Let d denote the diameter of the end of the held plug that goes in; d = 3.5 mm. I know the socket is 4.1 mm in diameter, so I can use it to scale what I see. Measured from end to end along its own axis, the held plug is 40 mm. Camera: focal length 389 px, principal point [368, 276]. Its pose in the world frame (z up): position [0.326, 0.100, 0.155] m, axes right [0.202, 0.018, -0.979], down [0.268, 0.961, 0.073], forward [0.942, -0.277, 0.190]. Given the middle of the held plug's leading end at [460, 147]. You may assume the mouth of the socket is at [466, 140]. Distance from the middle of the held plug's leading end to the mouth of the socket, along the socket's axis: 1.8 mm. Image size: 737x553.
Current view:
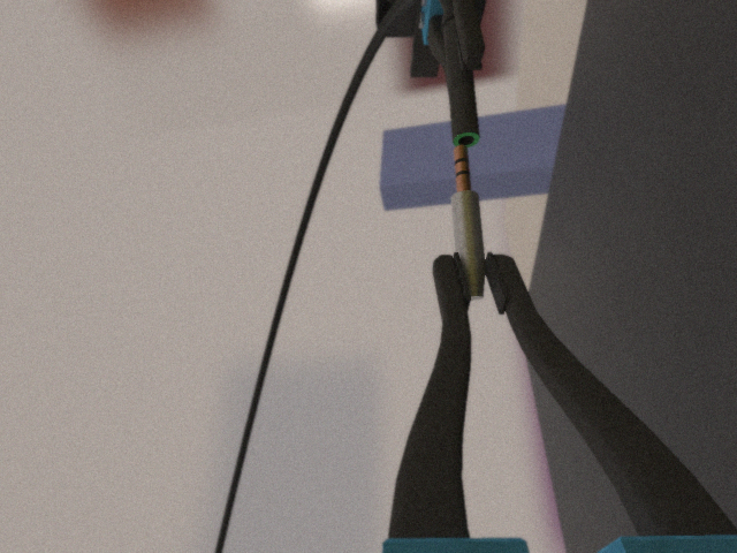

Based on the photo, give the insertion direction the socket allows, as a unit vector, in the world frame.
[0.00, -1.00, -0.01]
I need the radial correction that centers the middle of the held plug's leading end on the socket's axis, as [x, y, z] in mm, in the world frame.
[0.0, 0.0, -1.5]
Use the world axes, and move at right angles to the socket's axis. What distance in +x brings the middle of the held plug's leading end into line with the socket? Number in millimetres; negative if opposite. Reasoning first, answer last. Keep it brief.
Move right ≈ 1.5 mm, along [-0.08, 0.01, -1.00]
Move away from the camera ≈ 0.1 mm, along [1.00, 0.00, -0.08]
x: 1.5 × -0.08 + 0.1 × 1.0 = 0.0 mm
Answer: 0.0
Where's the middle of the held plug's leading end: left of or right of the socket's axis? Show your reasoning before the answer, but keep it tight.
Tip at [460, 147], socket at [466, 140]
Gap along the axis ≈ 1.8 mm
Pushed straight in, it lands at [460, 141]
Its miss has a component of 6.2 px left
Scale that way ≈ 4.05 px/mm
Offset = 6.2 / 4.05 = 1.5 mm
Answer: left
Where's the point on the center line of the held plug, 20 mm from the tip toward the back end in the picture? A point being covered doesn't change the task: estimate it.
[466, 219]
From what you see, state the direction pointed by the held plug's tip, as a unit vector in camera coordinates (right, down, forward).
[-0.01, -0.96, 0.28]
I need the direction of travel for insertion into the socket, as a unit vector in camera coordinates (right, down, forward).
[-0.01, -0.96, 0.28]
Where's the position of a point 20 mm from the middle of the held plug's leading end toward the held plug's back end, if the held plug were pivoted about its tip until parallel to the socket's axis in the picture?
[466, 219]
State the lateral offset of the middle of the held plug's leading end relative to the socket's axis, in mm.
1.5
